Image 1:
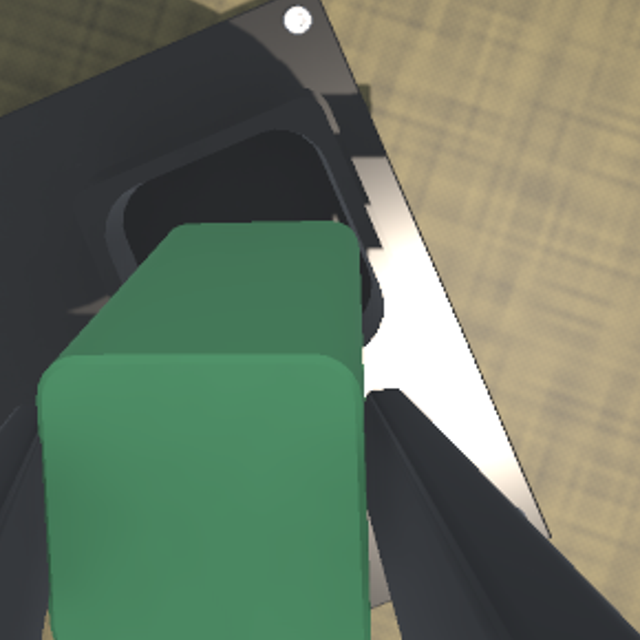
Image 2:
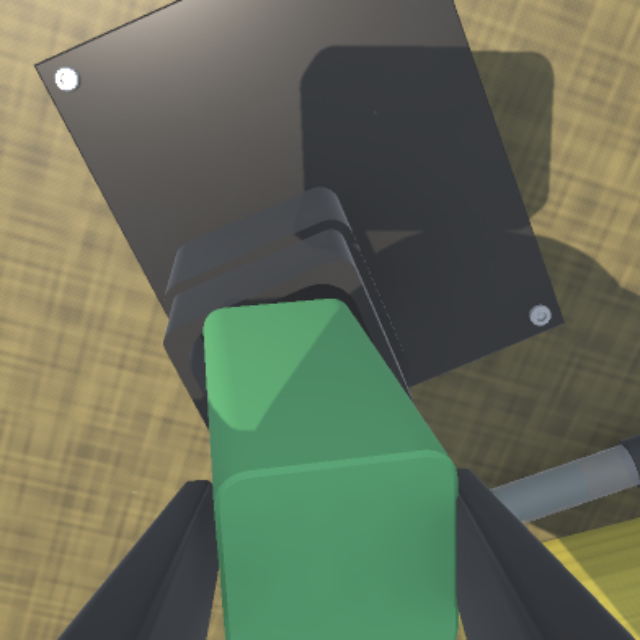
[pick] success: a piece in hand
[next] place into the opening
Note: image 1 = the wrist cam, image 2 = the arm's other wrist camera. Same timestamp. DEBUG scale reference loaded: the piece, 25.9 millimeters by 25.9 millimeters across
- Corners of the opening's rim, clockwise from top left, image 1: (89,205), (306,113), (400,334), (180,424)
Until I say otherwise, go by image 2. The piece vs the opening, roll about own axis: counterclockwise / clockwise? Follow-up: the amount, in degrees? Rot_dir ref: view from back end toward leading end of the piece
21° clockwise
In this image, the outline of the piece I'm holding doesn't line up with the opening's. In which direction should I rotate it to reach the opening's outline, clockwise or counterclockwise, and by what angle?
Counterclockwise, 21°.
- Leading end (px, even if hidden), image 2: (280,372)
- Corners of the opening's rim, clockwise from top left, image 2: (175,342), (342,271), (406,418), (250,483)
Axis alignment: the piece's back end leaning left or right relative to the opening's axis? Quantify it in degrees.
5° right
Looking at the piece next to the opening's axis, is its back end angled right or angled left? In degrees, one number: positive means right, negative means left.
5
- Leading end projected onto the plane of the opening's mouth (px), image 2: (279,355)
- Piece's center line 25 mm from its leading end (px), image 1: (244,377)
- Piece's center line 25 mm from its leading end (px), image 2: (299,432)
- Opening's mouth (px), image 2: (294,381)
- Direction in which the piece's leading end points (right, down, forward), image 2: [-0.16, -0.23, 0.96]
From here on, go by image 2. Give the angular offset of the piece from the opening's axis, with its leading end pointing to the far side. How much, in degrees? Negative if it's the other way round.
5
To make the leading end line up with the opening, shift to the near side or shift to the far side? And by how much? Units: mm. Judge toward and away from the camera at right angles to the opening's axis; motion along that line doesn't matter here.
5.7 mm to the far side
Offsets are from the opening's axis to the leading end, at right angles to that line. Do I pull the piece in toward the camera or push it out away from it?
Push it out away from the camera, 5.7 mm.
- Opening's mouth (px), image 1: (243,269)
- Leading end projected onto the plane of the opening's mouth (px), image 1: (263,309)
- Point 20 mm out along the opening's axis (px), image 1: (239,290)
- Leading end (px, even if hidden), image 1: (263,317)
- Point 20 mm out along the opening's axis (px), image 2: (300,436)
